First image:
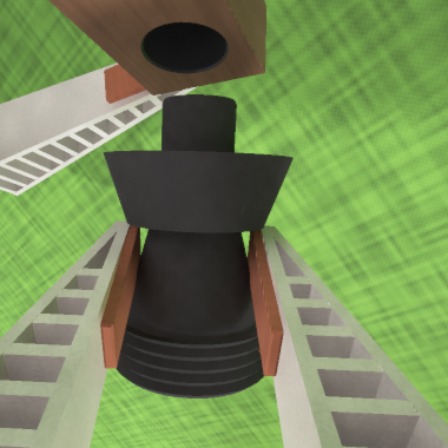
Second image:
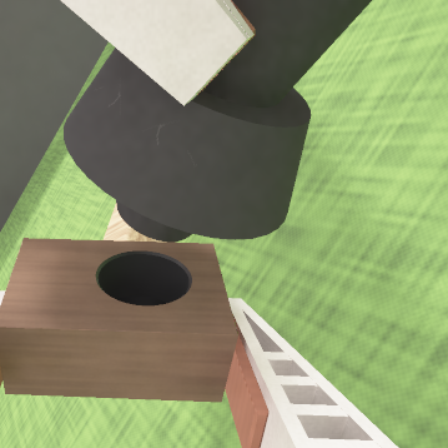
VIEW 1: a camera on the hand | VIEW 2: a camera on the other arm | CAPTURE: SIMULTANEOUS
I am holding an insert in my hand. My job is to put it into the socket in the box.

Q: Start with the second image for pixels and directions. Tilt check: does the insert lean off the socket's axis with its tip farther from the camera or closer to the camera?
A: farther

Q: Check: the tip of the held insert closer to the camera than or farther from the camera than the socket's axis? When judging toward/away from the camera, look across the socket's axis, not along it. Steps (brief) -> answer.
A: The second image: tip at (155, 215), socket at (143, 276)
The first image: tip at (199, 100), socket at (184, 50)
Let g be the gap along the axis, d the offset away from the second image's camera, and s the offset to the right in the second image
s ≈ 1.4 mm
In the second image it looks 13.2 mm out along the axis: 0.83 g + 0.56 d = 13.2
In the first image it looks 4.2 mm across the axis (right is positive): 0.92 d + 0.38 s = 4.2
Solving: g = 13.2 mm, d = 4.0 mm
Answer: farther

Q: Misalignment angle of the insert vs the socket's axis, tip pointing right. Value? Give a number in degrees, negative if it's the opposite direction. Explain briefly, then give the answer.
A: Tip at (155, 215)
30 mm back along its center line: (217, 74)
If it were straight, that would be at (168, 60)
The difference has a component of 49.5 px right
At about 5.82 px/mm, that's 49.5 / 5.82 = 8.5 mm
Its back end leans asin(8.5 / 30) = 16° that way, so its tip points left
Answer: -16
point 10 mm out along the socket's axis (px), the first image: (182, 87)
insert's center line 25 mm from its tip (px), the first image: (195, 203)
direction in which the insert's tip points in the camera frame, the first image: [0.03, -0.99, -0.16]
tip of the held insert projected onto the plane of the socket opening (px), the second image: (150, 267)
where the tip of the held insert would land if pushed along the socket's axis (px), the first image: (201, 50)
